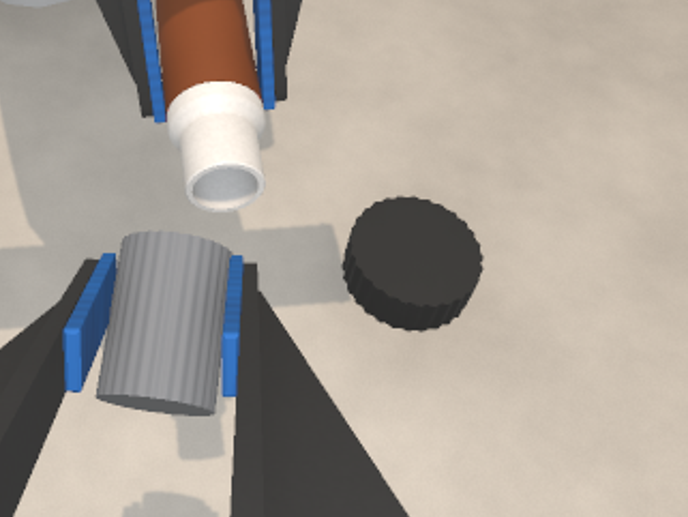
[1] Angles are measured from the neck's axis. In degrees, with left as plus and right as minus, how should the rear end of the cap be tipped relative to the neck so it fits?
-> -14°
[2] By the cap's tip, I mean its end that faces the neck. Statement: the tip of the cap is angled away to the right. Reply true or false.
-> true
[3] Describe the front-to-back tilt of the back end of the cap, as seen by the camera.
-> Leaning away from the camera
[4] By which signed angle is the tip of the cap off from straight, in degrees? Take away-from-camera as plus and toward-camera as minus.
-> -17°
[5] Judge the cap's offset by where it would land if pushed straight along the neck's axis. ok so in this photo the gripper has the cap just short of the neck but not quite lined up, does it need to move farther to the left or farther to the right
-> farther to the right
